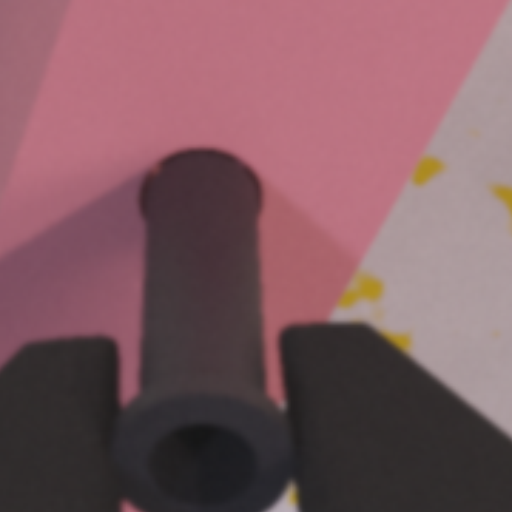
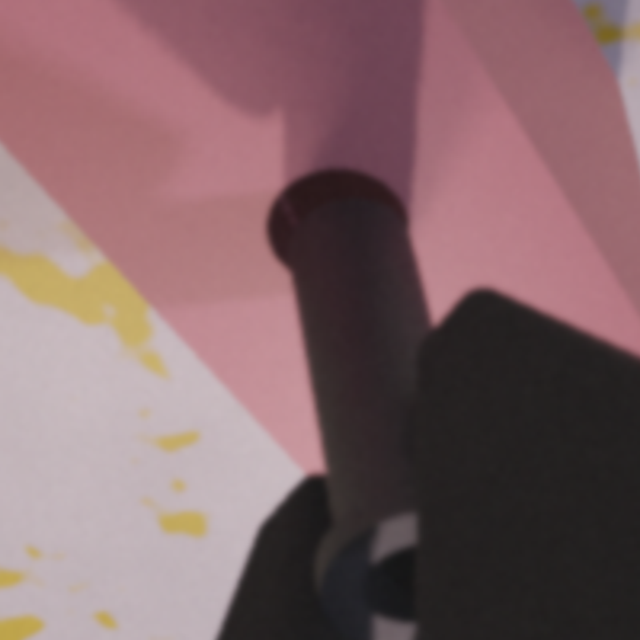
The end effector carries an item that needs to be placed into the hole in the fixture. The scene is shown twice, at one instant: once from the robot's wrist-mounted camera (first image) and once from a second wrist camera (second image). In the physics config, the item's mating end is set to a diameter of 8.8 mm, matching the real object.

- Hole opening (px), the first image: (201, 200)
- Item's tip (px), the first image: (202, 202)
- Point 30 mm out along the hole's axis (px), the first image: (222, 472)
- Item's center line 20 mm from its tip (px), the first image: (202, 357)
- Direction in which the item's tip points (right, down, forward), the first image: [-0.05, -0.70, 0.72]
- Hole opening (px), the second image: (338, 230)
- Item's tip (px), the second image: (350, 251)
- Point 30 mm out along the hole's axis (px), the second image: (353, 536)
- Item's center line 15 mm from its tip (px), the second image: (381, 395)
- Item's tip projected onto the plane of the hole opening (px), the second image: (349, 237)
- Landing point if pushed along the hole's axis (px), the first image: (201, 189)

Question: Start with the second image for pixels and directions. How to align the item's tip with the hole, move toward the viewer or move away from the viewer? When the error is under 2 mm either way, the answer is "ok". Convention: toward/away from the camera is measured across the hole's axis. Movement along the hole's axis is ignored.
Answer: ok

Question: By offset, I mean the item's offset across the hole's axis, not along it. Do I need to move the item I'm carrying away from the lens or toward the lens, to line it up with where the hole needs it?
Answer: I need to move it toward the lens.

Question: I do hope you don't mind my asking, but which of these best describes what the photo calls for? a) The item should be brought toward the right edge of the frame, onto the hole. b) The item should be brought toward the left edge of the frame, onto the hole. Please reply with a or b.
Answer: b

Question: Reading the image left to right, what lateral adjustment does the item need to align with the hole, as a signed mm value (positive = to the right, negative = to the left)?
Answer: -0.8 mm

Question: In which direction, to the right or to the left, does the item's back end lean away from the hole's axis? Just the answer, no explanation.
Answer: Right

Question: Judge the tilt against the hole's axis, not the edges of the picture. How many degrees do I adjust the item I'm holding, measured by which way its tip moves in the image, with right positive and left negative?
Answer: 5.5°
